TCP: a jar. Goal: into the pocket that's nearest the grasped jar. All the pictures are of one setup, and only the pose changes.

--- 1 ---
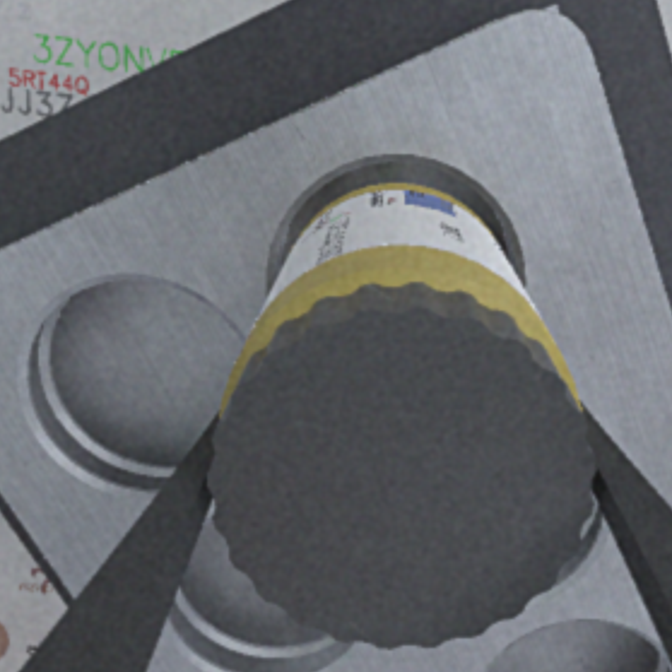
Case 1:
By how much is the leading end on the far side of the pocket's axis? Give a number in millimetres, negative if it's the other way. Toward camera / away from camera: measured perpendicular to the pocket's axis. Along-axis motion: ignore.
0

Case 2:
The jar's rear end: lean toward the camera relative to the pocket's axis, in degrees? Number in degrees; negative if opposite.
0

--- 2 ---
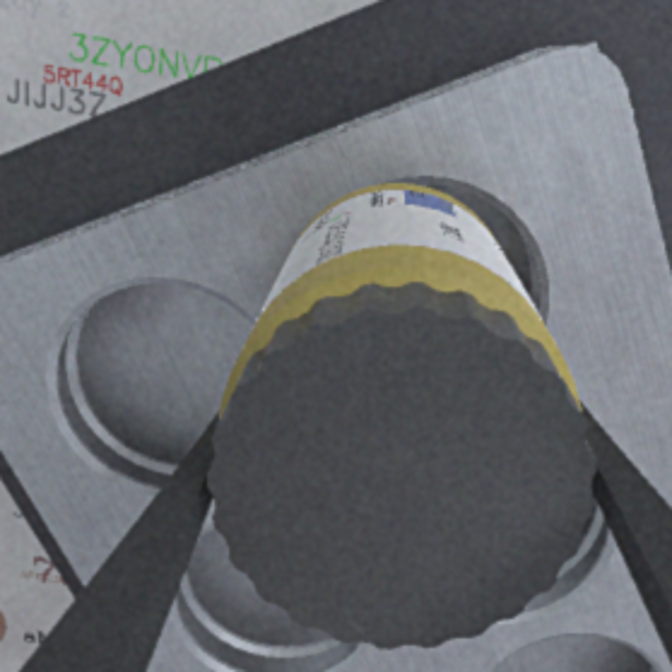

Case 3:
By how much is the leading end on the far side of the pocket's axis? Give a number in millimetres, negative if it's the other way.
-6

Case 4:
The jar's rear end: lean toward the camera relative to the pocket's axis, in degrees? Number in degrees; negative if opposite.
0

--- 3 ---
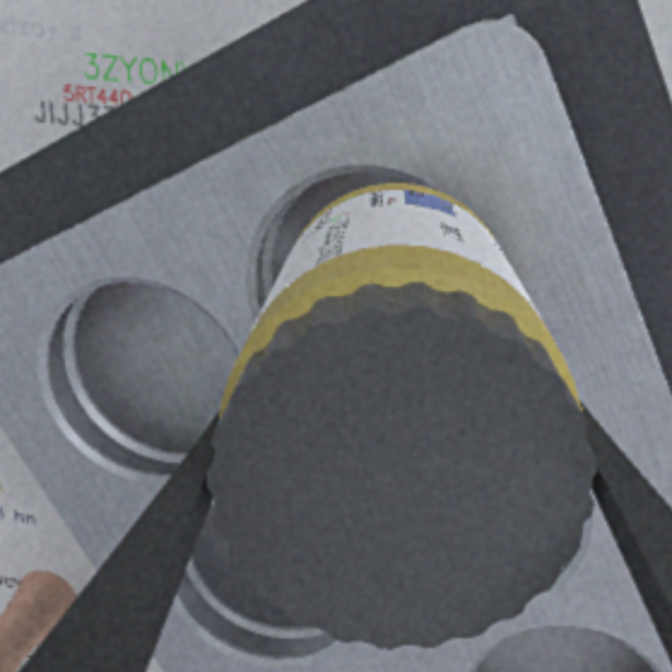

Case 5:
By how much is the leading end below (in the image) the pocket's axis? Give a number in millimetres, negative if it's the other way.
-3

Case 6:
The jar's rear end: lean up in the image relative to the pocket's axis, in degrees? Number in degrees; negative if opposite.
+1

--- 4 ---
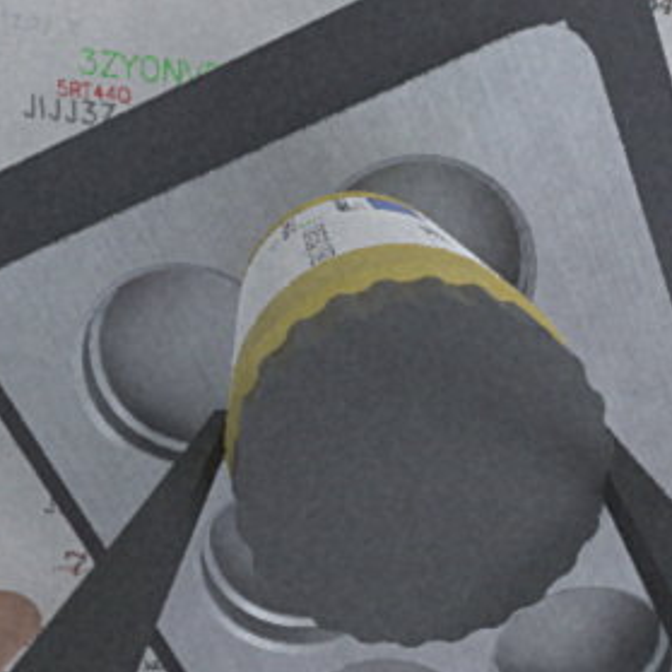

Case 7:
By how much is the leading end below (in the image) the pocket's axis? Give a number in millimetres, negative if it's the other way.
0

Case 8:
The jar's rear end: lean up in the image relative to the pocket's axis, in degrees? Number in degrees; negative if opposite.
+1

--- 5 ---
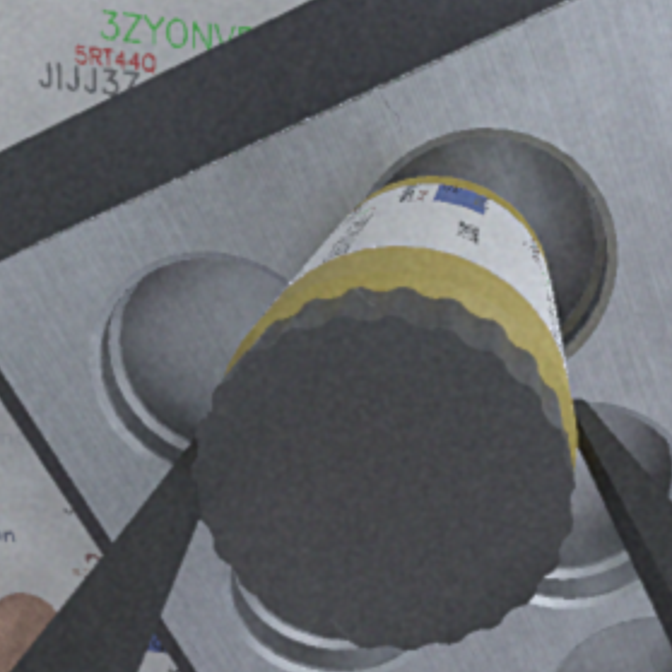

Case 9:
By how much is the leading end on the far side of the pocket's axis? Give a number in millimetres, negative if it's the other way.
+2

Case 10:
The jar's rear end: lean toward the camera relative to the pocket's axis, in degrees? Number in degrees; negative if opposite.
0

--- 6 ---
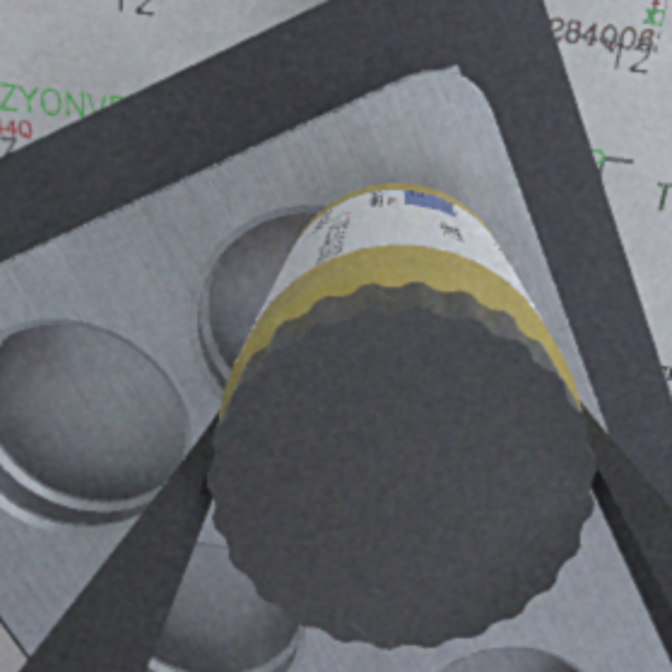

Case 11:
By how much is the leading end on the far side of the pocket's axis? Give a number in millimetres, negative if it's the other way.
-15

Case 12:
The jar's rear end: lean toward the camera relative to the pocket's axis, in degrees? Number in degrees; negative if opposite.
-1
